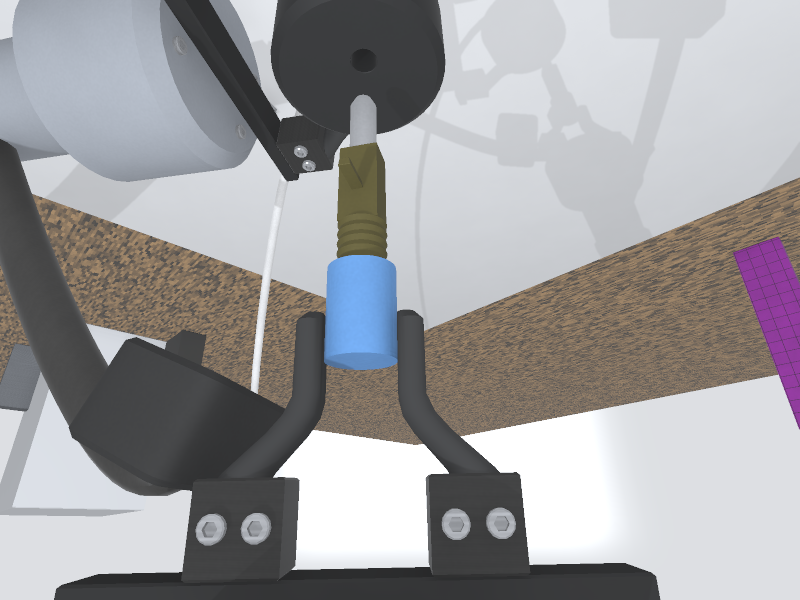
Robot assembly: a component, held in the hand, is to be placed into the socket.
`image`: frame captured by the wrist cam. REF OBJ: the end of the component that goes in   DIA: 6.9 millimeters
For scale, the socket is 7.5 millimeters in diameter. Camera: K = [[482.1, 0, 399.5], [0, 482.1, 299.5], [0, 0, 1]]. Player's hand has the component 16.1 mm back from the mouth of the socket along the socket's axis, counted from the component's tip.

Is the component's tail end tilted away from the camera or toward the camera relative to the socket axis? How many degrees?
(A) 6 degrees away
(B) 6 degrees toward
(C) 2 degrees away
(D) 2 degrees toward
A
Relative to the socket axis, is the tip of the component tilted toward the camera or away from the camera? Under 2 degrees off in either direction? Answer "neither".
Toward
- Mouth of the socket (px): [363, 61]
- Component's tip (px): [363, 100]
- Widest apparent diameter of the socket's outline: 26 px
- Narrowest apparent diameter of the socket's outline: 23 px
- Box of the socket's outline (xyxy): [350, 49, 377, 72]
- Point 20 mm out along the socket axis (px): [363, 111]
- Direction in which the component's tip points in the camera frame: [-0.02, -0.93, 0.36]
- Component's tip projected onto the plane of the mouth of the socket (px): [363, 60]
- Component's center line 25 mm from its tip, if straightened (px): [362, 173]
